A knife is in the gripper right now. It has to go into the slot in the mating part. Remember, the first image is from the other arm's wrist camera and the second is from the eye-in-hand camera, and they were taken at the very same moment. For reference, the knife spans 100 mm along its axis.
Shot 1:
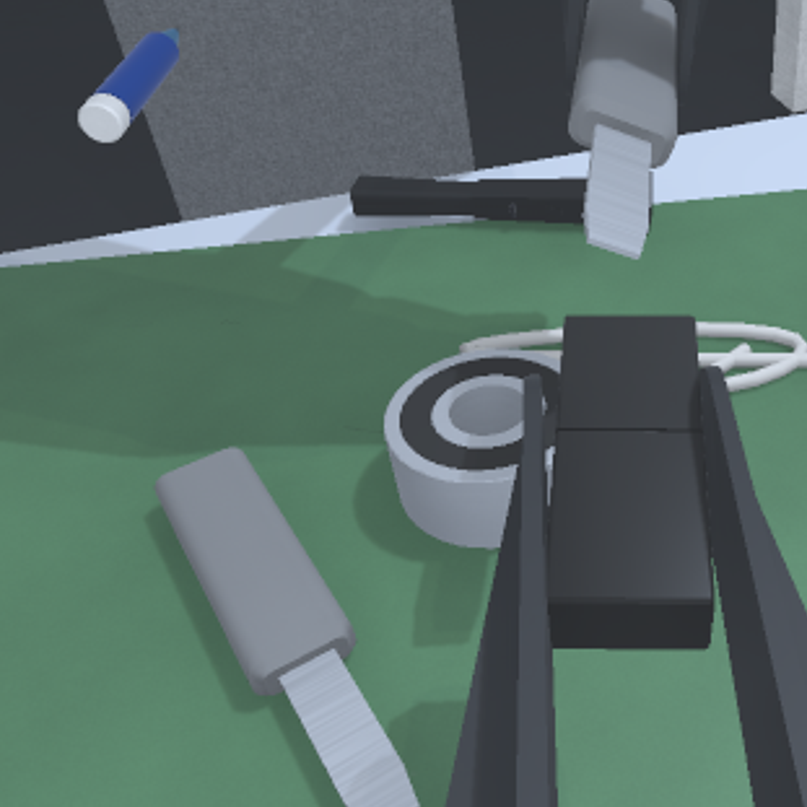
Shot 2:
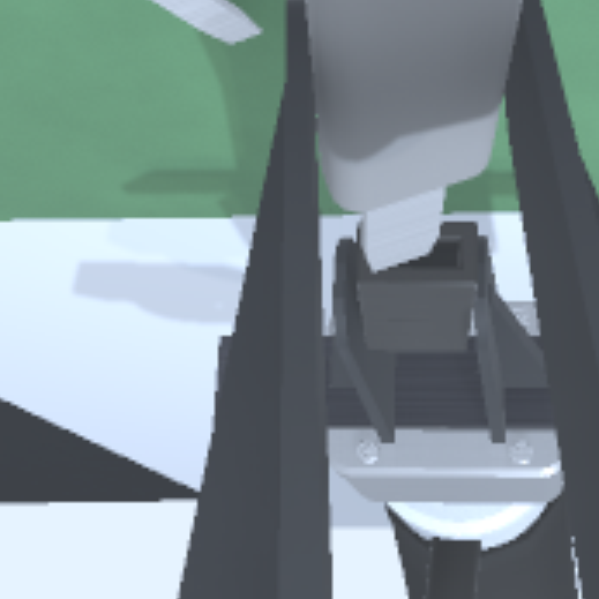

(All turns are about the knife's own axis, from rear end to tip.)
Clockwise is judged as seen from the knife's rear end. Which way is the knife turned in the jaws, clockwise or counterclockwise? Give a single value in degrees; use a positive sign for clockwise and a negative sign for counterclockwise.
-15.6

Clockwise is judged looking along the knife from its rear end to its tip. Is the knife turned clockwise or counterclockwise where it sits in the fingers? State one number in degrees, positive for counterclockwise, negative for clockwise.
15.6
